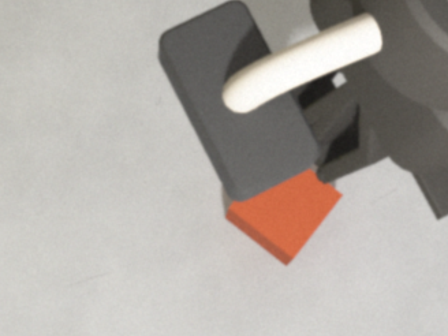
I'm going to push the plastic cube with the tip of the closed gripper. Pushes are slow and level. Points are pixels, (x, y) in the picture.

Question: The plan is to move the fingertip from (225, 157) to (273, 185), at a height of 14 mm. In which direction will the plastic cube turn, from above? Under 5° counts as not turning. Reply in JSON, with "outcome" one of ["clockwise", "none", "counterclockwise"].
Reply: {"outcome": "clockwise"}
